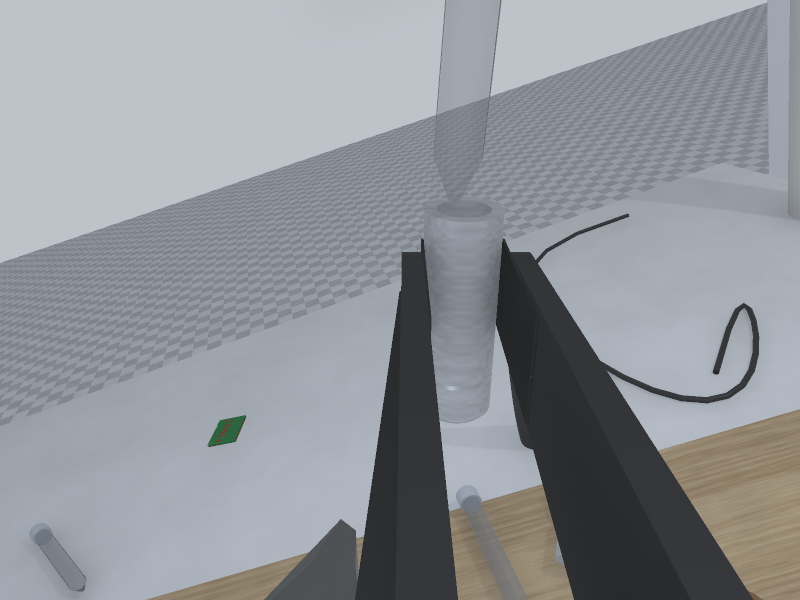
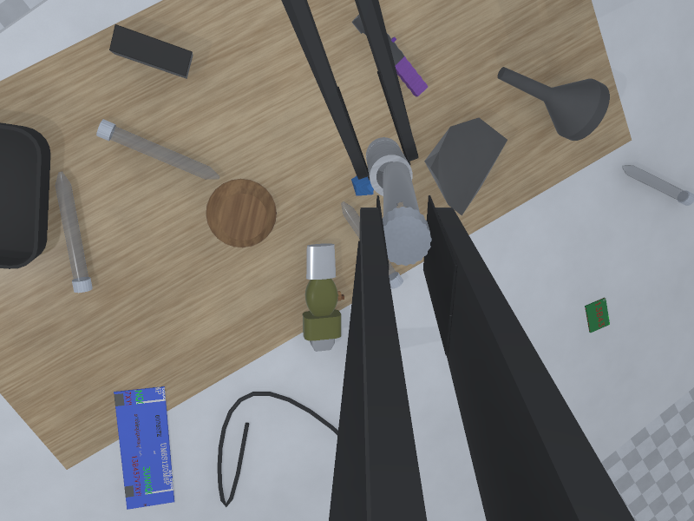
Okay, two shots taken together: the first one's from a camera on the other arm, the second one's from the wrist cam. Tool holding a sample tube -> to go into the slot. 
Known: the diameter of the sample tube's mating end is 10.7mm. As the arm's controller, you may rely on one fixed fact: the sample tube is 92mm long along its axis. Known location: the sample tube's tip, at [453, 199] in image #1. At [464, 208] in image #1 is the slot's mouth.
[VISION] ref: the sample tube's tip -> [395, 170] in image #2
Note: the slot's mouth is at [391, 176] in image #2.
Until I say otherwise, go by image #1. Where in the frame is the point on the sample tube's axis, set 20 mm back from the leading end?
[462, 105]

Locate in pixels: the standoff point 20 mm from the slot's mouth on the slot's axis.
[468, 117]

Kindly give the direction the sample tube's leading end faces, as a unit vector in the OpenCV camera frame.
[-0.05, 0.88, 0.46]

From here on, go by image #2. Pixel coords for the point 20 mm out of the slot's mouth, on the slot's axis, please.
[394, 187]

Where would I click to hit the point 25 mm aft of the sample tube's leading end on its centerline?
[397, 183]

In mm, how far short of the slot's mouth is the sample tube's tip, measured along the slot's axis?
3 mm

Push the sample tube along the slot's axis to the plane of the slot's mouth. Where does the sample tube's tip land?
[395, 168]

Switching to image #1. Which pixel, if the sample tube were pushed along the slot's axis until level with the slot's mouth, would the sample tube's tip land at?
[453, 212]

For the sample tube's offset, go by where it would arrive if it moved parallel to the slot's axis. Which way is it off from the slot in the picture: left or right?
Left

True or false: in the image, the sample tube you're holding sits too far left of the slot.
True

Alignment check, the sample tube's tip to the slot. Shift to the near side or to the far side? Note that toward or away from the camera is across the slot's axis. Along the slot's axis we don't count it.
far side

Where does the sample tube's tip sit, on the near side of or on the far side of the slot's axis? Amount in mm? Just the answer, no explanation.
3 mm to the near side

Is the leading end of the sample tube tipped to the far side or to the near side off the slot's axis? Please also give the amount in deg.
1° to the far side

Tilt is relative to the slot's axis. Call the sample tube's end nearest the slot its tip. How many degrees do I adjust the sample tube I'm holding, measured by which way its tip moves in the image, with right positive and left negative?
3°

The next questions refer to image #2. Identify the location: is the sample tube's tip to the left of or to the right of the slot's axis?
right
